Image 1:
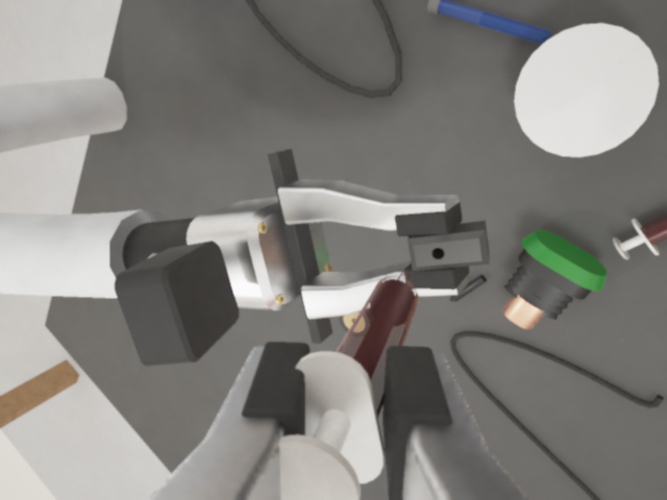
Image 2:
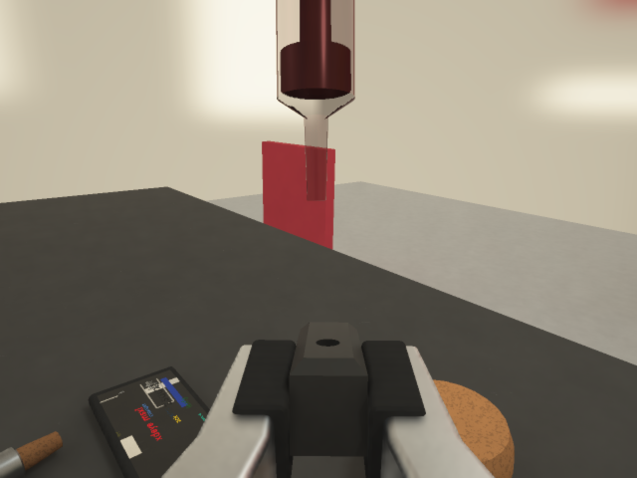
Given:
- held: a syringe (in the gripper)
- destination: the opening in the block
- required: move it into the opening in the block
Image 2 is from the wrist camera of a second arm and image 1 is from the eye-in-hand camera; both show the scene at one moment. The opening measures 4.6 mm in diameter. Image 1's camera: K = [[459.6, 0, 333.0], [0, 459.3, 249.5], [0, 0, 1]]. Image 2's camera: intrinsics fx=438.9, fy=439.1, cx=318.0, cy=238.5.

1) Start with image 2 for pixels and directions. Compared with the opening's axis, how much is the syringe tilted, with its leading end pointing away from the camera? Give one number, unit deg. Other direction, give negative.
0
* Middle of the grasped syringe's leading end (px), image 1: (405, 276)
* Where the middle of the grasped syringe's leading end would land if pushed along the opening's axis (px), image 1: (417, 250)
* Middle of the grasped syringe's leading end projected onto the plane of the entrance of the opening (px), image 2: (316, 355)

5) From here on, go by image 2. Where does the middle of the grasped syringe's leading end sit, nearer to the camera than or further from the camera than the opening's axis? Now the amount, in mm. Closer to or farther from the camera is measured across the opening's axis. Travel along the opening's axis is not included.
Nearer, 7.4 mm

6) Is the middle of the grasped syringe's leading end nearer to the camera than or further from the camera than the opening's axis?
Nearer
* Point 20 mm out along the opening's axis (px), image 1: (431, 272)
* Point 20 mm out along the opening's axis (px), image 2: (328, 237)
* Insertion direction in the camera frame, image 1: [0.31, -0.30, 0.90]
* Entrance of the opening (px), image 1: (438, 253)
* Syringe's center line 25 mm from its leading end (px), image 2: (315, 49)
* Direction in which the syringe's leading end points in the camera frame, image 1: [0.30, -0.30, 0.91]

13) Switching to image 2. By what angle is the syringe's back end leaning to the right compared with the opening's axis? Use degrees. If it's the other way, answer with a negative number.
0
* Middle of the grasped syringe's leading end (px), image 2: (316, 200)
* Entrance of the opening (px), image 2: (327, 342)
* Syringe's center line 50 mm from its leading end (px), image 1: (368, 354)
